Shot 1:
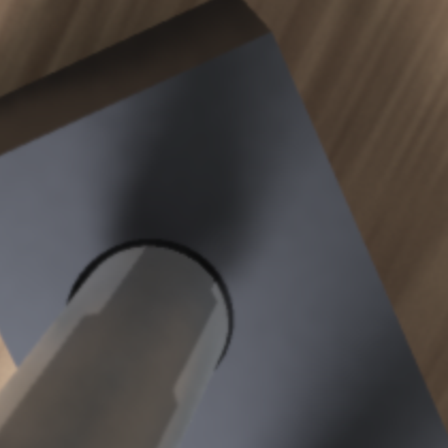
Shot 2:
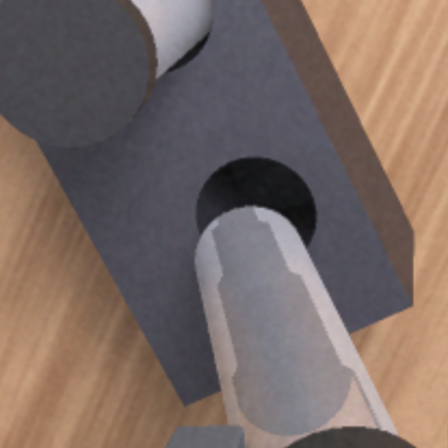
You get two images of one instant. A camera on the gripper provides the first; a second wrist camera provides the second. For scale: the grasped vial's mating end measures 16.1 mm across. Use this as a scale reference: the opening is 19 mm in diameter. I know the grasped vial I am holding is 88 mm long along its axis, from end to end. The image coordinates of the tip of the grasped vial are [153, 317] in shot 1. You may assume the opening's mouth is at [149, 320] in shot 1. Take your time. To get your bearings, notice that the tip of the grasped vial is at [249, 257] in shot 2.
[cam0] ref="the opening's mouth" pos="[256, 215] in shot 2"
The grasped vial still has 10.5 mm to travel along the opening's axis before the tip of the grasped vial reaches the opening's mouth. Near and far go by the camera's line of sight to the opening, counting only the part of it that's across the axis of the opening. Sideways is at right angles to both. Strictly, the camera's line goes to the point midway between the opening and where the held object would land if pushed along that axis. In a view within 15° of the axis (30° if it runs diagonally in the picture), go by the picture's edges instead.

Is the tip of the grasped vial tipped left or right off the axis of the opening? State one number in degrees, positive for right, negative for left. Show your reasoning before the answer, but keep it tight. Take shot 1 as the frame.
Tip at [153, 317]
30 mm back along its center line: [96, 411]
If it were straight, that would be at [172, 412]
The difference has a component of 74.3 px left
At about 11.06 px/mm, that's 74.3 / 11.06 = 6.7 mm
Its tail end leans asin(6.7 / 30) = 13° that way, so its tip points right
So: 13

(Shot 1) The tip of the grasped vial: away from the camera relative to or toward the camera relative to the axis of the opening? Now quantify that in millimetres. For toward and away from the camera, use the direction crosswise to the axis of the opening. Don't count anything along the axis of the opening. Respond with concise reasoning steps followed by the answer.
Shot 1: tip at [153, 317], opening at [149, 320]
Shot 2: tip at [249, 257], opening at [256, 215]
Let g be the gap along the axis, d the offset away from shot 1's camera, and s the offset to the right in shot 1
s ≈ 0.6 mm
In shot 1 it looks -0.2 mm out along the axis: 0.29 g + 0.96 d = -0.2
In shot 2 it looks 6.1 mm out along the axis: 0.3 g - 0.77 d + 0.56 s = 6.1
Solving: g = 10.5 mm, d = -3.4 mm
So: Toward, 3.4 mm
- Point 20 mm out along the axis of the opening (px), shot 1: [159, 376]
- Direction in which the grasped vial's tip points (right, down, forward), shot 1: [0.22, -0.24, 0.95]
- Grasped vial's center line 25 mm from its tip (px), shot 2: [268, 312]
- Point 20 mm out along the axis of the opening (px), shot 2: [239, 254]
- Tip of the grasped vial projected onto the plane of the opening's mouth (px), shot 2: [257, 236]
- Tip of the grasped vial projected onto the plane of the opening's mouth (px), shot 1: [148, 291]

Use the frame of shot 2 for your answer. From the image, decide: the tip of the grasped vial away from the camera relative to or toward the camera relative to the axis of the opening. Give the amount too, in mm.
Away, 3.1 mm

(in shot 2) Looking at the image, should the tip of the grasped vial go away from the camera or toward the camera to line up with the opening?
Toward

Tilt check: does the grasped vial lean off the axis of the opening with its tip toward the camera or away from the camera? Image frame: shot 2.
Away

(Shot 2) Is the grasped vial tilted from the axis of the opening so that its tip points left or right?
Left
